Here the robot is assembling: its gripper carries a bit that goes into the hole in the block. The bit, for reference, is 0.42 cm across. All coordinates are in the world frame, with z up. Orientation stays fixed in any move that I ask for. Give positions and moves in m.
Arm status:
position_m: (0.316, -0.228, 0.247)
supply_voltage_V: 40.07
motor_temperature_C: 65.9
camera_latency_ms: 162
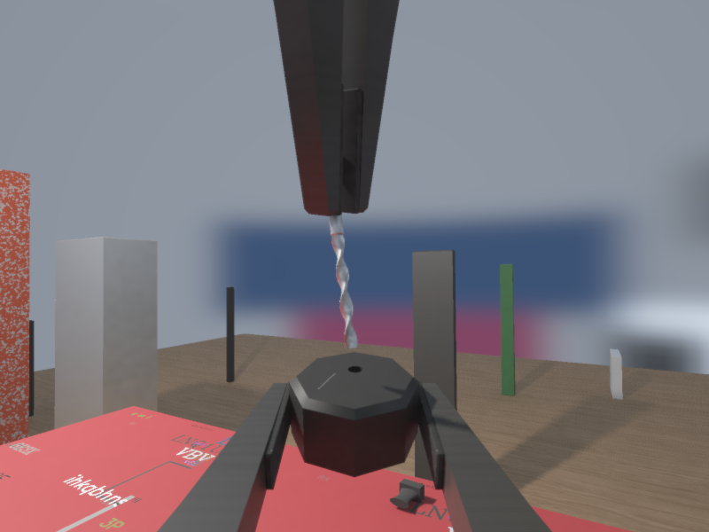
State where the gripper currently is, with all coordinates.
(0.316, -0.228, 0.247)
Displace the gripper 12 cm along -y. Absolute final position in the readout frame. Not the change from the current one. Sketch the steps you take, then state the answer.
Now at (0.316, -0.228, 0.247)
Move by (0.000, -0.120, 0.000)
x: 0.316 + 0.000 = 0.316
y: -0.228 - 0.120 = -0.348
z: 0.247 + 0.000 = 0.247
So: (0.316, -0.348, 0.247)
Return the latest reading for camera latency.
162 ms
